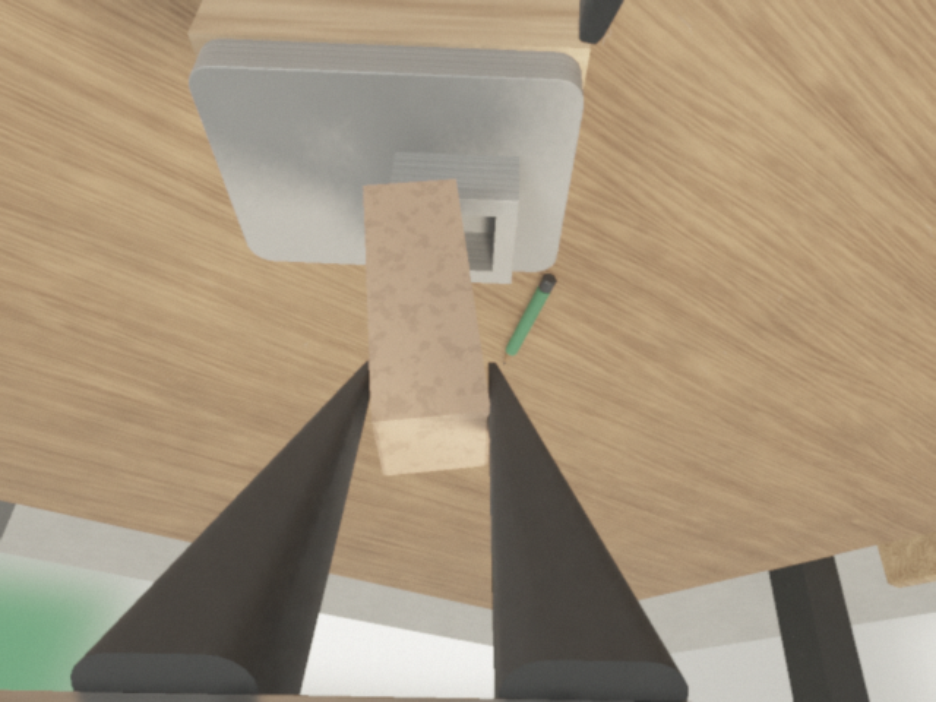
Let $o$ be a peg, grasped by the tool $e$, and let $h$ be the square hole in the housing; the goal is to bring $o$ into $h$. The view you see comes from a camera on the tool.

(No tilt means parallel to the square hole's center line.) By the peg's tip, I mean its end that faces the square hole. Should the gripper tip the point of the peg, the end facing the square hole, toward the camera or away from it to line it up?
Toward the camera
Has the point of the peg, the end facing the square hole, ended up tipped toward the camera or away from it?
Away from it
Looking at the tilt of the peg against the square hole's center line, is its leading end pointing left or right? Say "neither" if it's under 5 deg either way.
Left
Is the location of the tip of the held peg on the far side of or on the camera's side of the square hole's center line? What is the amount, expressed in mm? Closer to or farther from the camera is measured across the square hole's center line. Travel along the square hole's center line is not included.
Camera's side, 24 mm
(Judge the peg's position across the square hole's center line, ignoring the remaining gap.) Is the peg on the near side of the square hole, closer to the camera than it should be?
Yes
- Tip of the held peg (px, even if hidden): (412, 214)
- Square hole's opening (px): (453, 243)
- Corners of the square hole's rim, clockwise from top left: (411, 213), (496, 216), (492, 271), (415, 268)
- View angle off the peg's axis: 44 deg
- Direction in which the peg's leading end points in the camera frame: [-0.11, -0.81, 0.57]
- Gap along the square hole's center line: 13 mm
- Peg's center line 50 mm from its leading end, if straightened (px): (392, 372)
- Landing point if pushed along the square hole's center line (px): (416, 180)
